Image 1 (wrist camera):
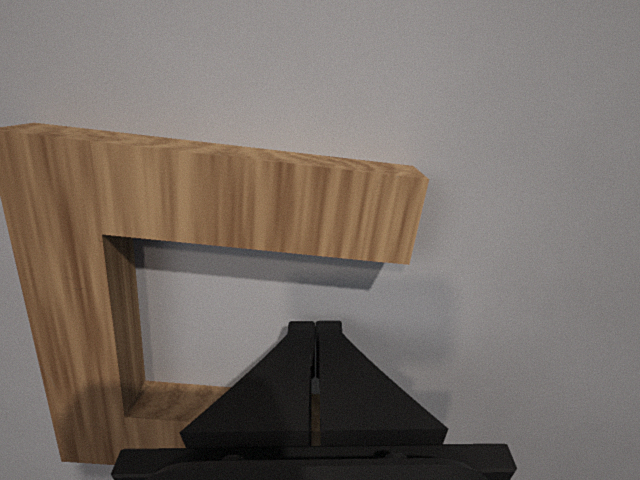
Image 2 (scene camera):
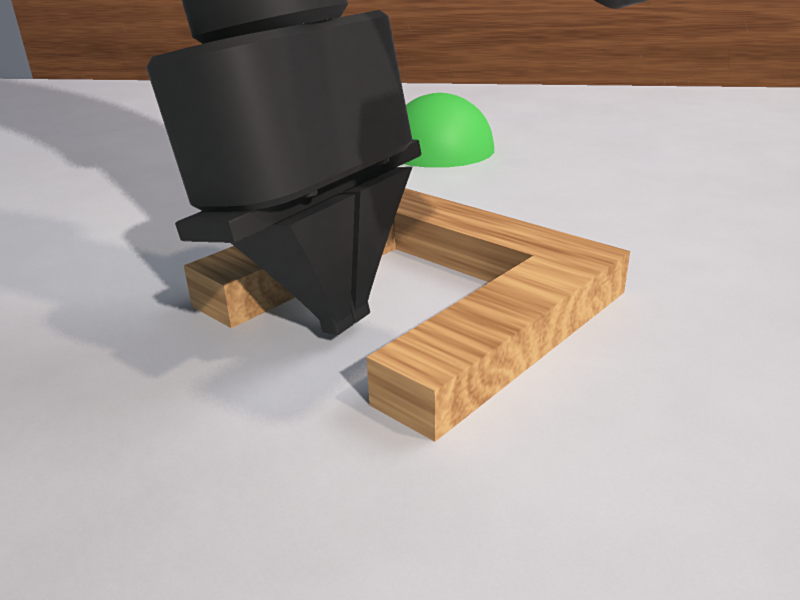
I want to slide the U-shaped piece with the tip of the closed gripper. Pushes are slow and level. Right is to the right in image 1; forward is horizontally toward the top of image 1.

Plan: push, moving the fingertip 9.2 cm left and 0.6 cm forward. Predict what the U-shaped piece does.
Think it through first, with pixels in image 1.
The push goes from (315, 327) to (40, 313).
In image 1, it goes mostly left.
The center of mass is at (189, 325). Projected to the push's height, it's at (193, 318).
The push's line passes through the center of mass.
Pushing left, through the center of mass, slides it with almost no turn.
Answer: It slides along with almost no turn.

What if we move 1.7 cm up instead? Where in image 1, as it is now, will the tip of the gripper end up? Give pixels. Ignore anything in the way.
(315, 360)

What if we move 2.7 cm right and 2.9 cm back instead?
(386, 391)
